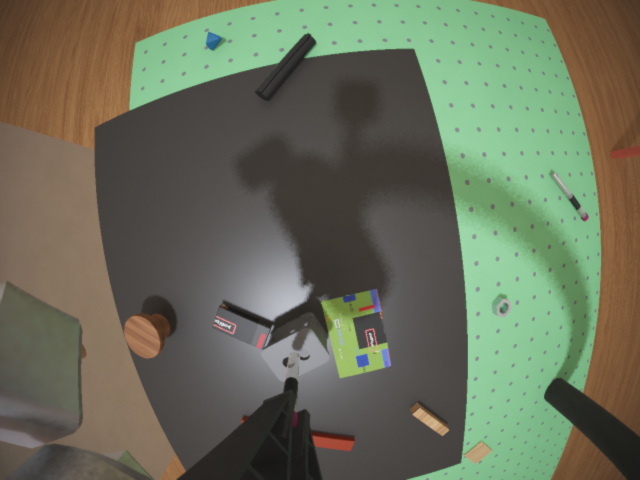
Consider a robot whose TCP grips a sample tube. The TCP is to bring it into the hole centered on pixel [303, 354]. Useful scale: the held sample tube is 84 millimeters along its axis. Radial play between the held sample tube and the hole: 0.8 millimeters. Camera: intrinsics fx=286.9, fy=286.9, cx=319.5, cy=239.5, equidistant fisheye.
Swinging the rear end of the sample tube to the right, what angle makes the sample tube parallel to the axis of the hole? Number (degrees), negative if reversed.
-2.2

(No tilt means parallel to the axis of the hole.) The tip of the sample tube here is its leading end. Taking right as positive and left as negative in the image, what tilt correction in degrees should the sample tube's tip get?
2.2°

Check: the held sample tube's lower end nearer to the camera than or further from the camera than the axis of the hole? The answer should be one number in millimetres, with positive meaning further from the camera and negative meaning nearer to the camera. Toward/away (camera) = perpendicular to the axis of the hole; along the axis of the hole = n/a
-2.9

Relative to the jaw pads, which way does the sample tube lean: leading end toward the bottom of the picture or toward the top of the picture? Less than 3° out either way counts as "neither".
neither
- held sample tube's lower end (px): (294, 356)
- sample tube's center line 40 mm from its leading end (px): (291, 381)
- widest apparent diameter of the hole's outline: 13 px
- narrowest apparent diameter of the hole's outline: 11 px
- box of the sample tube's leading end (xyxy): [289, 352, 299, 360]
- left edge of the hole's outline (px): (297, 353)
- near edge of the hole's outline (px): (304, 349)
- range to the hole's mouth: 24.4 cm
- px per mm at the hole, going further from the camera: 1.1
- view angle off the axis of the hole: 26.5°
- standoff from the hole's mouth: 11.6 mm
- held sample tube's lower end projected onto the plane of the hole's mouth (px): (295, 350)
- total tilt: 2.6°
